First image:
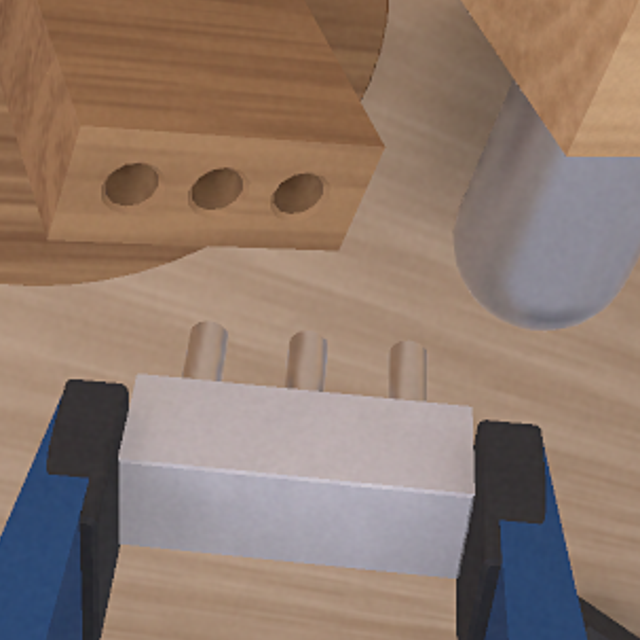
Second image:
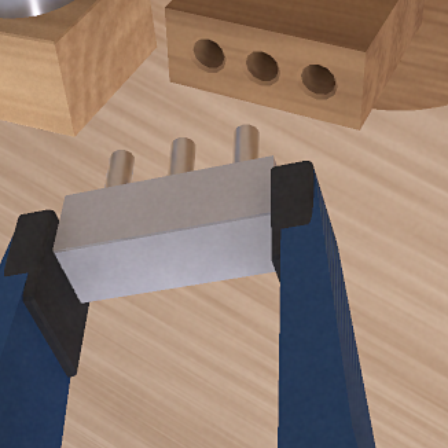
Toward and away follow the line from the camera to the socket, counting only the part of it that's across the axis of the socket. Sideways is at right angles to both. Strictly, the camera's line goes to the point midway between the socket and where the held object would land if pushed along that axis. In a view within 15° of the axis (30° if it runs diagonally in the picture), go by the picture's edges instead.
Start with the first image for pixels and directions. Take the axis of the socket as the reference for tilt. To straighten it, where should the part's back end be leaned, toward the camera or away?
It should be leaned away from the camera.

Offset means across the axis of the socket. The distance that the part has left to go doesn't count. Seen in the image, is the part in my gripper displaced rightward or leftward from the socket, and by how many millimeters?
Rightward, 3 mm

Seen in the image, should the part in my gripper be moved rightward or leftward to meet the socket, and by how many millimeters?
Leftward, 3 mm

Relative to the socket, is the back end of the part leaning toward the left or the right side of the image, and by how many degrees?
Toward the left side, 18.6 degrees

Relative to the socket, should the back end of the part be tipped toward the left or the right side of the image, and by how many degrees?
Toward the right side, 18.6 degrees

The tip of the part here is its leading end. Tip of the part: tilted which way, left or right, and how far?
18.6° to the right

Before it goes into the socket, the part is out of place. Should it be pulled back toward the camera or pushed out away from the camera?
Pulled back

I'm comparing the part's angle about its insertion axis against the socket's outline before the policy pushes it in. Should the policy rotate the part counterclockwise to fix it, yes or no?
No.
